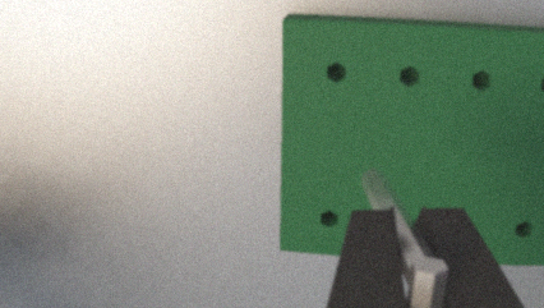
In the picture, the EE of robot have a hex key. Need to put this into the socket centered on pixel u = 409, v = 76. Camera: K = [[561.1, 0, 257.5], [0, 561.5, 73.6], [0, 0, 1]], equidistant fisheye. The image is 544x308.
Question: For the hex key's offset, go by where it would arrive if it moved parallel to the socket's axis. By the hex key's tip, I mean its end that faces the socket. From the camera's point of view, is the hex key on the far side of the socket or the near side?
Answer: The far side
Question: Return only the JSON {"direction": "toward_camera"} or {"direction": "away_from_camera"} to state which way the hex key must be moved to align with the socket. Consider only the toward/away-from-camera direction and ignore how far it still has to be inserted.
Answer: {"direction": "toward_camera"}
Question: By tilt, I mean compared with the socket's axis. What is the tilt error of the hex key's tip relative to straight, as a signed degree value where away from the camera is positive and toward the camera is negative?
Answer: +6°
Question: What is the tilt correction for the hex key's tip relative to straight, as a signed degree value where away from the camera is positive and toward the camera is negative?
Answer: -6°
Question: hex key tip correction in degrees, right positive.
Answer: 12
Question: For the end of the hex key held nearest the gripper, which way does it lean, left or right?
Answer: right
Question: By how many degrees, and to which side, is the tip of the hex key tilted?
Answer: 12° to the left
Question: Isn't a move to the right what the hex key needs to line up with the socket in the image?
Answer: Yes
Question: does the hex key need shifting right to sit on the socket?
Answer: yes
